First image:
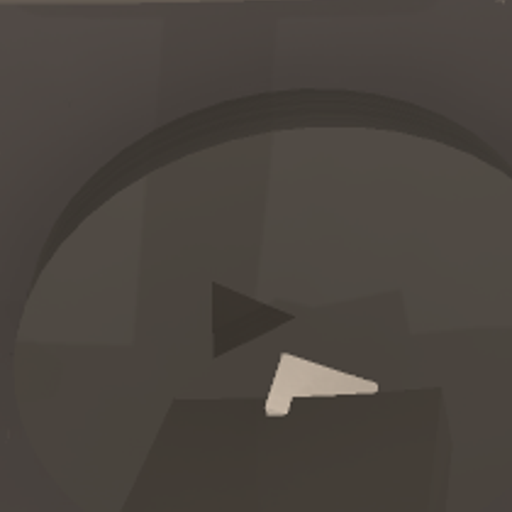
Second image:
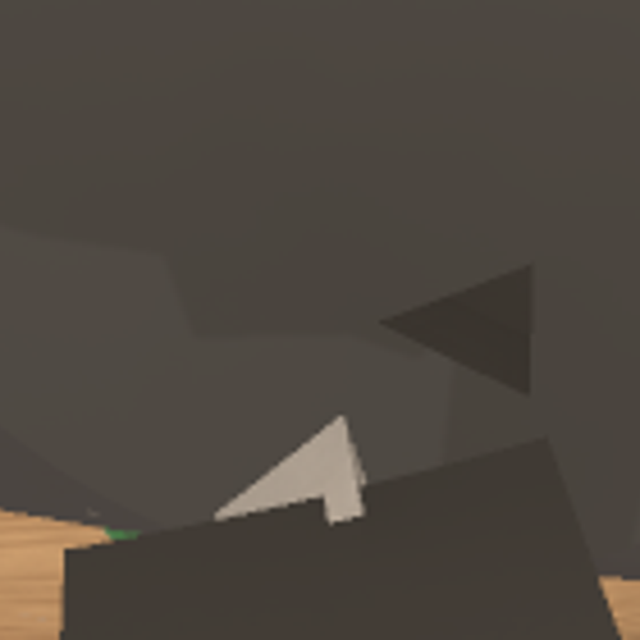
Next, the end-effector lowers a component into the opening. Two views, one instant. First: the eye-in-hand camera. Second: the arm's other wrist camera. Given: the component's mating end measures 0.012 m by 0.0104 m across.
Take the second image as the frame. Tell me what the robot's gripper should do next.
Swing the component's tail end 14.9° left and 9.2° farther from the camera, pivoting on its tip. Turn it 12.5° clockwise, as seen from its tail end. Move the component 8 mm right and 3 mm closer to the camera. Then guide it straight in.
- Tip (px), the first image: (321, 386)
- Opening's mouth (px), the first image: (240, 319)
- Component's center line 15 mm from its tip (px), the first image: (297, 473)
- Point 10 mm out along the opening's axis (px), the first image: (244, 361)
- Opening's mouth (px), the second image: (479, 329)
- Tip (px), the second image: (314, 489)
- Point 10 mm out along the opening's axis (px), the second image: (461, 414)
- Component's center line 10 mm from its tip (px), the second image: (328, 581)
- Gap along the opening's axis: 18 mm
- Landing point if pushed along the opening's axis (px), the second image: (363, 333)
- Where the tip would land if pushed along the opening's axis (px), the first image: (304, 309)
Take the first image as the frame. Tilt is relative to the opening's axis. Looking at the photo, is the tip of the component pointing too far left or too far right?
It's pointing too far right.
